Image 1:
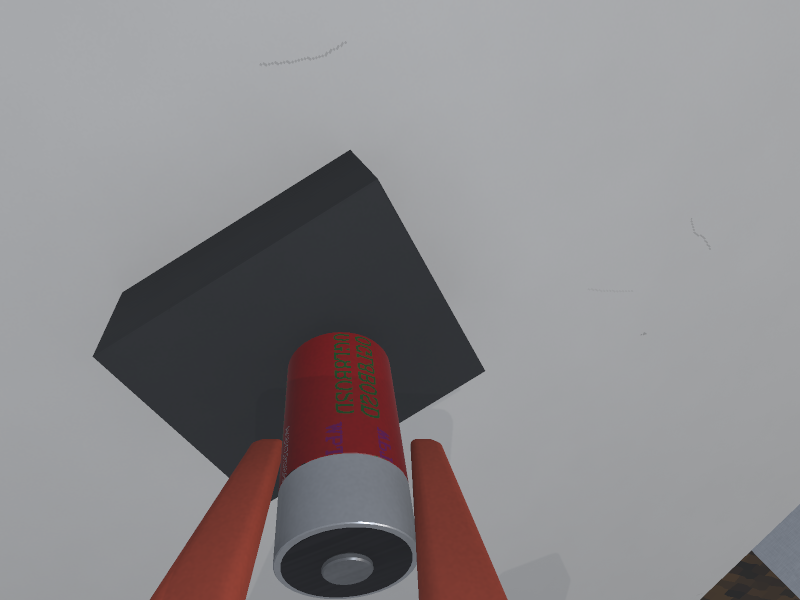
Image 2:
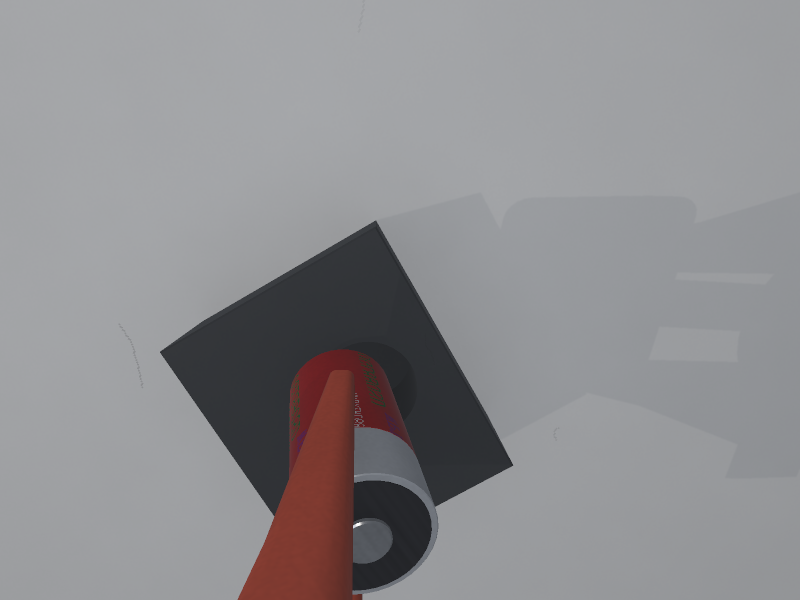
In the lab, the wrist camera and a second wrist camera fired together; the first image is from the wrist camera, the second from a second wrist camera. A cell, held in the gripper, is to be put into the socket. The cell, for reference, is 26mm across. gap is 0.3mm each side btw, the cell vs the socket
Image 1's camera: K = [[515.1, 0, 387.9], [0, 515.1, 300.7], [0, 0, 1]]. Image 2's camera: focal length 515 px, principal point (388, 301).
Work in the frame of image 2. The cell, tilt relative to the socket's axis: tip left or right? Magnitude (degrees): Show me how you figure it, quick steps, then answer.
Tip at (340, 394)
50 mm back along its center line: (365, 538)
If it were straight, that would be at (320, 506)
The difference has a component of 48.6 px right
At about 5.92 px/mm, that's 48.6 / 5.92 = 8.2 mm
Its rear end leans asin(8.2 / 50) = 9° that way, so its tip points left
Answer: left, 9 deg

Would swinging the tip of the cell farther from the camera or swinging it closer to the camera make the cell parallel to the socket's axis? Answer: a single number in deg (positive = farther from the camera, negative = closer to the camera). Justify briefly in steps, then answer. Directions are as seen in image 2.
If it were straight, the cell would be seen about 22° from end-on
It's seen about 30° from end-on
Its rear end leans 30 - 22 = 8° farther from the camera, so its tip points closer to the camera
Answer: +8
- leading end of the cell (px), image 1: (339, 370)
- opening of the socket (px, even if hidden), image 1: (336, 385)
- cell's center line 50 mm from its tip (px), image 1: (347, 565)
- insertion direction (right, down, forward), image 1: [-0.25, -0.45, 0.86]
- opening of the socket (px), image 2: (368, 389)
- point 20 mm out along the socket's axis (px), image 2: (367, 420)
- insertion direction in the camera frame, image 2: [-0.03, -0.20, 0.98]
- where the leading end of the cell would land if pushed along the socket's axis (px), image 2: (341, 388)
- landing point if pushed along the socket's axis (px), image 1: (336, 362)

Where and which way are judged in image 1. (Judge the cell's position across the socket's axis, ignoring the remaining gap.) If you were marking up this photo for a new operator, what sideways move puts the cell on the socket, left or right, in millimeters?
Left, 1.7 mm

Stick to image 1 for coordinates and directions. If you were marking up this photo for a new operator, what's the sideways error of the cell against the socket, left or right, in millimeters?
Right, 1.7 mm

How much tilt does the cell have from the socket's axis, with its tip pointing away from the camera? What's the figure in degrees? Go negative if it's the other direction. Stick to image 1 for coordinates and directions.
-7
